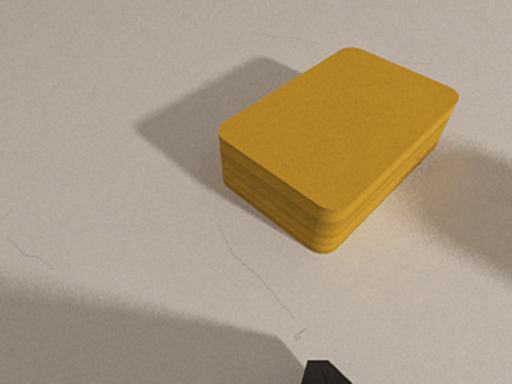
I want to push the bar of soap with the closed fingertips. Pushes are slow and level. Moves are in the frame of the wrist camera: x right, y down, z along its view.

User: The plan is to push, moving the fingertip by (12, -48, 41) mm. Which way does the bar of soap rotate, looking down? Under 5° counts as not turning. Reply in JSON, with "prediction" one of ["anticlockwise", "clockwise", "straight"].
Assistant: {"prediction": "straight"}

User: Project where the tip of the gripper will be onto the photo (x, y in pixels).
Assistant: (330, 199)

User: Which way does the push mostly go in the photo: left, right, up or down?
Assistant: up

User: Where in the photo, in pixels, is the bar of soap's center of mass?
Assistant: (338, 136)
